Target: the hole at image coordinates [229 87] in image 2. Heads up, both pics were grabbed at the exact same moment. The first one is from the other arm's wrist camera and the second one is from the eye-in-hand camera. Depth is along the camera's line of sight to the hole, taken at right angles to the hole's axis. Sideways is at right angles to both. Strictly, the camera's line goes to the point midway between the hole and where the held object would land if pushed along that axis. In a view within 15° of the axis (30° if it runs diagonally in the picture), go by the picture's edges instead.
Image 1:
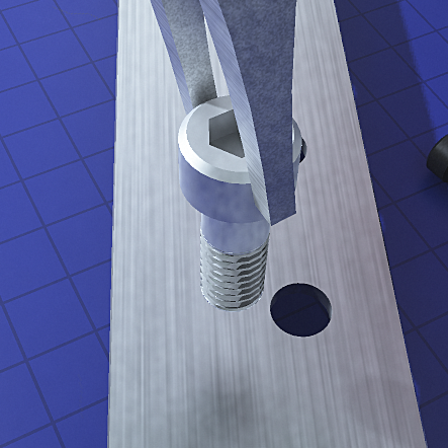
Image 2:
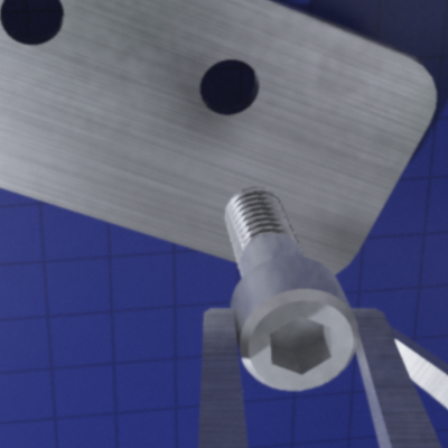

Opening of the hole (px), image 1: x=301, y=309
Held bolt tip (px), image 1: x=232, y=286
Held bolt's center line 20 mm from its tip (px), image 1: x=235, y=217
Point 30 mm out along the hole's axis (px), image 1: x=315, y=224
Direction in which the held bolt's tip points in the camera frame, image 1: [-0.04, 0.64, 0.76]
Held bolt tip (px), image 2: x=253, y=212
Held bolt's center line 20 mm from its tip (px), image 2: x=274, y=270
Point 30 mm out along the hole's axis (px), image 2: x=260, y=150
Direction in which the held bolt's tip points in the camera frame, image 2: [-0.06, -0.30, 0.95]
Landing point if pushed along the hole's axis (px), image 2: x=232, y=159
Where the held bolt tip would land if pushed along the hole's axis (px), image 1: x=229, y=345
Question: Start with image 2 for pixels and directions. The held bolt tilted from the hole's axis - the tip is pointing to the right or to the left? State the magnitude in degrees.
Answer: 1° right
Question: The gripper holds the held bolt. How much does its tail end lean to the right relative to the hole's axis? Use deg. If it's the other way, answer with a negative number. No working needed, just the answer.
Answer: -1
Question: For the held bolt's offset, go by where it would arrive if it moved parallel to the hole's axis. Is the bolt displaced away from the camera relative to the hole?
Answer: Yes
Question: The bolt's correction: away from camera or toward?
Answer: Toward the camera.
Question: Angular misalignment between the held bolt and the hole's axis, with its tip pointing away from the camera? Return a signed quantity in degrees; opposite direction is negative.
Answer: +2
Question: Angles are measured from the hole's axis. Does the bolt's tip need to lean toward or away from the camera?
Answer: It needs to lean toward the camera.
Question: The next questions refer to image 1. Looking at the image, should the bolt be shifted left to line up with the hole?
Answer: No
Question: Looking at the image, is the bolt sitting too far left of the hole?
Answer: Yes
